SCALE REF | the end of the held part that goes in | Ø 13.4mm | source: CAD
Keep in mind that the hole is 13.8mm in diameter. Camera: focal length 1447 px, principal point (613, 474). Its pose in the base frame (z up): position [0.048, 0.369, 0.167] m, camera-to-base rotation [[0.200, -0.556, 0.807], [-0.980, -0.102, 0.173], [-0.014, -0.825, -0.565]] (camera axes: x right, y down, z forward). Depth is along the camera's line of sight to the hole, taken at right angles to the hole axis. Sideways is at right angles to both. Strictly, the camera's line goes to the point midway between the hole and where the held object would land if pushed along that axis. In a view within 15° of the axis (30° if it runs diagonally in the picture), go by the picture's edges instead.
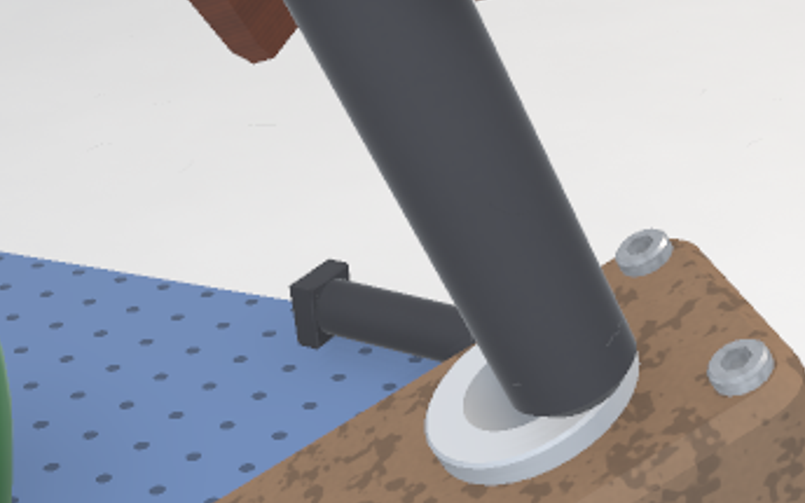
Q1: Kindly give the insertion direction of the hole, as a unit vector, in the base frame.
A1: [0.21, -0.36, -0.91]

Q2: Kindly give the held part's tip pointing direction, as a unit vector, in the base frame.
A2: [0.15, -0.34, -0.93]

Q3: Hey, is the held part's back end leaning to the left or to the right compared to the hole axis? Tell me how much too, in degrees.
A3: right, 3°

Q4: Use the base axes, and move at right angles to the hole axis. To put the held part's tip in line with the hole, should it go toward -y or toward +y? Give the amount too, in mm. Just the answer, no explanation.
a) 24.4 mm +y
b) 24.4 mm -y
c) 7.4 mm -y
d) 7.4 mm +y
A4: d

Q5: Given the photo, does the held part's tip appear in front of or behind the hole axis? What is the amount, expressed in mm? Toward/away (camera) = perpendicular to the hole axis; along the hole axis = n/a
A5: in front, 7.5 mm

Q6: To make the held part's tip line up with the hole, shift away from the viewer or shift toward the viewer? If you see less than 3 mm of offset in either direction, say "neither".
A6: away

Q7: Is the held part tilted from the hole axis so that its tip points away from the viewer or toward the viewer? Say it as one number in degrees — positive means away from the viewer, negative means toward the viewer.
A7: -2

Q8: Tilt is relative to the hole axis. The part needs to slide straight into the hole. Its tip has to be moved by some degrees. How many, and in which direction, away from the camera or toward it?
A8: 2 degrees, away from the camera.

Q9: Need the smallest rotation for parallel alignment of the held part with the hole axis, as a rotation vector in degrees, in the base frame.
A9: [-1, -3, 1]

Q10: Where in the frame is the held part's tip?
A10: (579, 384)

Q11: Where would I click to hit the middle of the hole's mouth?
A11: (523, 381)

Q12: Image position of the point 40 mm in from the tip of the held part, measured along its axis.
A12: (384, 9)

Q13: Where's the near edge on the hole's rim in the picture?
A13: (543, 415)

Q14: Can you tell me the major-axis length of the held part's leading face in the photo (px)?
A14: 97 px

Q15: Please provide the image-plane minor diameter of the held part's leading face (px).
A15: 52 px

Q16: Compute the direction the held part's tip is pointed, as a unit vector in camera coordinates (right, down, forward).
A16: [0.38, 0.71, 0.59]

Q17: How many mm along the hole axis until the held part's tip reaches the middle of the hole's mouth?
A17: 1.3 mm

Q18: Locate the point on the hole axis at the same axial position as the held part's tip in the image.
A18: (517, 372)

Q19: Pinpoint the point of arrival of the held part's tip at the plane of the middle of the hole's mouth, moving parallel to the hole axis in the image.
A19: (585, 394)

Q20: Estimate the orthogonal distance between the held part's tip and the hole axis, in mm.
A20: 8.8 mm
